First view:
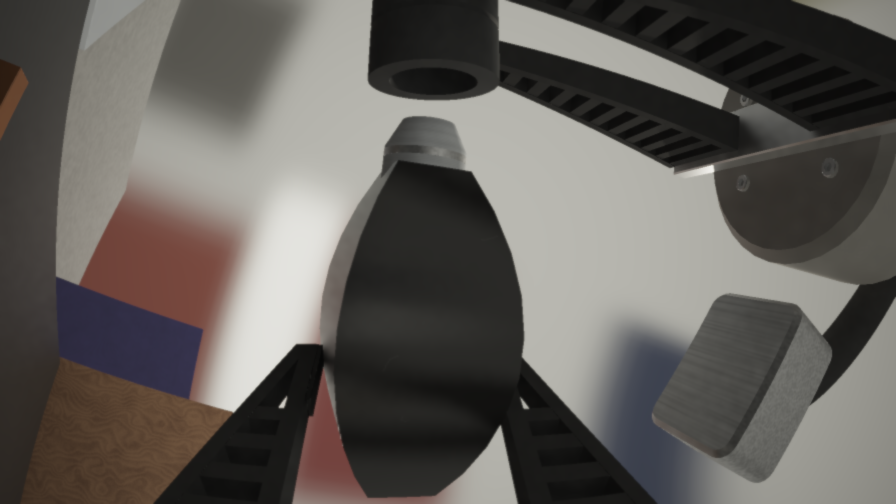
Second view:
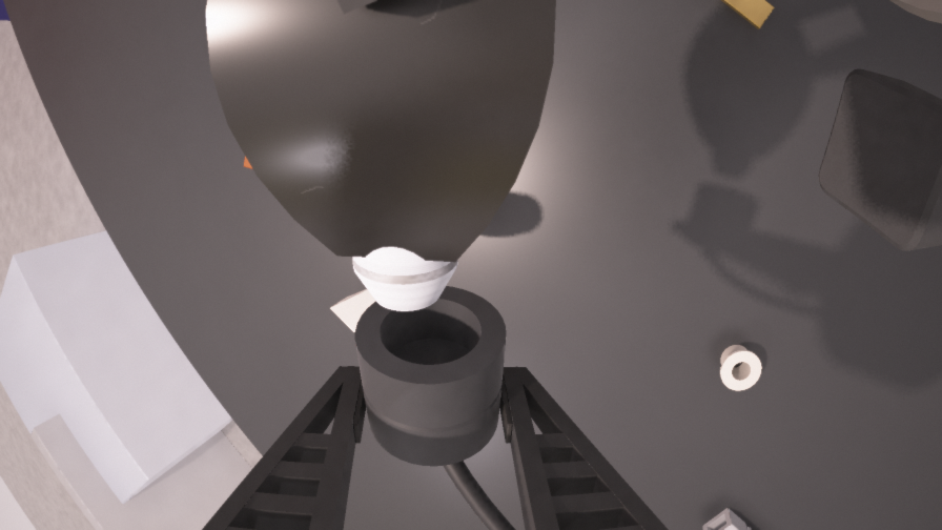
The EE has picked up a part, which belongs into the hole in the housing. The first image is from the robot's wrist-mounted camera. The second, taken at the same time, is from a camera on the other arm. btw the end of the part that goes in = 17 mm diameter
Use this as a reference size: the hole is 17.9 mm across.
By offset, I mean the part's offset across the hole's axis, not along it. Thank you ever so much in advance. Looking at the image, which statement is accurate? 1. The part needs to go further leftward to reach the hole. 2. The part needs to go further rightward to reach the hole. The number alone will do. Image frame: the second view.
2
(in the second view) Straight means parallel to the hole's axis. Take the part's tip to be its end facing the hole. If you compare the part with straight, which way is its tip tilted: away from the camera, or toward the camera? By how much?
Toward the camera, 5 degrees
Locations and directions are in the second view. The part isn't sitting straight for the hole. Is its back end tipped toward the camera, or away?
Away
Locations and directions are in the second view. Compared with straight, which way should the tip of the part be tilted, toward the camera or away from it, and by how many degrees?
Away from the camera, 5°
